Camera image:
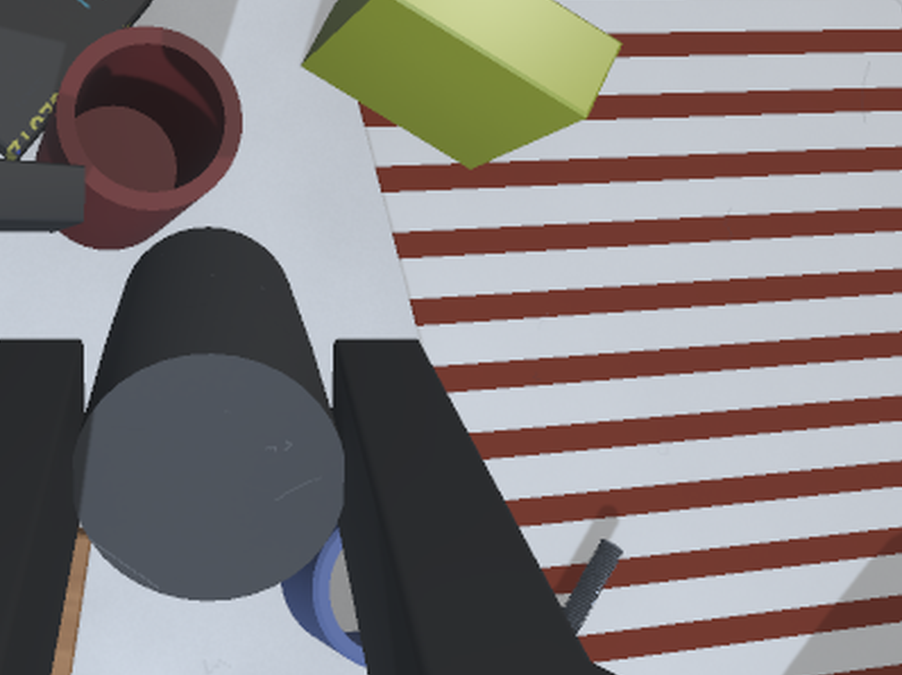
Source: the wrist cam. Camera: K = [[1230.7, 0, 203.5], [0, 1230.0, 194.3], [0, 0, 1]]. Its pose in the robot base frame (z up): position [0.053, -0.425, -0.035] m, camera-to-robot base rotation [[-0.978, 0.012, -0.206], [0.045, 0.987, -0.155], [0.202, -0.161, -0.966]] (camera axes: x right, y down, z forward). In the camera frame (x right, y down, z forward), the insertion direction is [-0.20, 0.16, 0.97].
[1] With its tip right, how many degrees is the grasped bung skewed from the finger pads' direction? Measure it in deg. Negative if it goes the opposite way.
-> 0
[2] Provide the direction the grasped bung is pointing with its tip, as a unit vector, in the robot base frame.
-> [-0.20, -0.42, -0.88]
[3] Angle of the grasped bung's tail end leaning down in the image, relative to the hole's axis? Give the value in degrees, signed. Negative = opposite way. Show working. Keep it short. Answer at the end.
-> Tip at (207, 308)
30 mm back along its center line: (208, 420)
If it were straight, that would be at (270, 286)
The difference has a component of 132.6 px down in the image
At about 10.28 px/mm, that's 132.6 / 10.28 = 12.9 mm
Its tail end leans asin(12.9 / 30) = 25° that way, so its tip points up in the image
Final answer: 25
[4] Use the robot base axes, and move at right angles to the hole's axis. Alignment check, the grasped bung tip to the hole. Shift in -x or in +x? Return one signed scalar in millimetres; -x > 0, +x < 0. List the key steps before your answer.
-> Move right ≈ -1.3 mm, along [-1.00, 0.05, 0.00]
Move down in the image ≈ -32.0 mm, along [0.05, 1.00, 0.00]
x: -1.3 × -1.0 + -32.0 × 0.05 = -0.3 mm
Final answer: 0.3
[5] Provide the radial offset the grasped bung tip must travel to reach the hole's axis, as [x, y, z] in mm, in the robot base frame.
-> [-0.1, -32.0, 0.0]
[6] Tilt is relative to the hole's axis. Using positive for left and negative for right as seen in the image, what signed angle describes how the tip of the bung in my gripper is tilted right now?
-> -10°
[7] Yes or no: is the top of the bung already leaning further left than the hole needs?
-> yes
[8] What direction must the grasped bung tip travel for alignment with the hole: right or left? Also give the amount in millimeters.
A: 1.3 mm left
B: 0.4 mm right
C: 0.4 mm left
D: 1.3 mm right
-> A
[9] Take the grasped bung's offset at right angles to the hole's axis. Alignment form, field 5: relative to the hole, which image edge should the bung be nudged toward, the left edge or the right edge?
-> Left edge
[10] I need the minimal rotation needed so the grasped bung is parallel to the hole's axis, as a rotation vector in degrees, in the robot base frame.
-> [25, -12, 0]
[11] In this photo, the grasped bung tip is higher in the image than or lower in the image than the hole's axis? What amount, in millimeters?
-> 32.0 mm lower
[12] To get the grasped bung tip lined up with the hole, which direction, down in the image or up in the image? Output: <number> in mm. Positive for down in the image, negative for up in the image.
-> -32.0
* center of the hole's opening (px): (150, 117)
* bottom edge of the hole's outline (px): (150, 192)
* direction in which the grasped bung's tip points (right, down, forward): [0.00, -0.28, 0.96]
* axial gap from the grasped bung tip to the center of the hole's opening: 36.3 mm
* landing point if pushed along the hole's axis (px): (157, 325)
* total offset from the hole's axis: 32.0 mm
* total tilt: 28°
